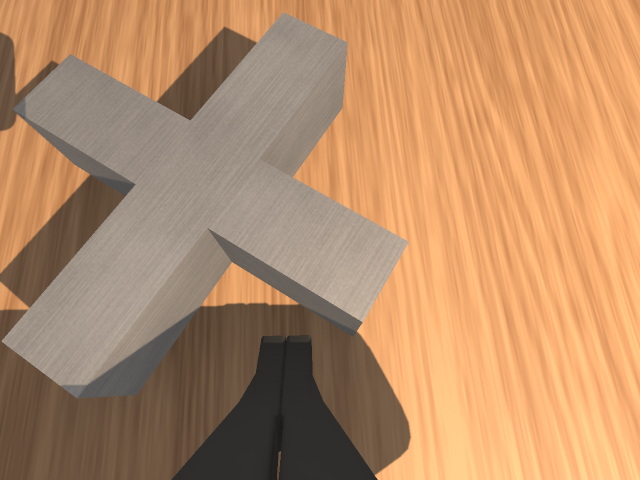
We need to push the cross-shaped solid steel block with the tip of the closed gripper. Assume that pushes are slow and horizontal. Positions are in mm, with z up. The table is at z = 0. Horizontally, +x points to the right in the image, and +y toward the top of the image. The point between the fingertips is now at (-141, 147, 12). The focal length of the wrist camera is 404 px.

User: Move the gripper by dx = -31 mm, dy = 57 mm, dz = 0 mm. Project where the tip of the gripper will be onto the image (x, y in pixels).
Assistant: (204, 185)

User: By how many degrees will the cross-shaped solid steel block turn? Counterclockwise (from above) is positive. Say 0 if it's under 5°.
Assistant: 0
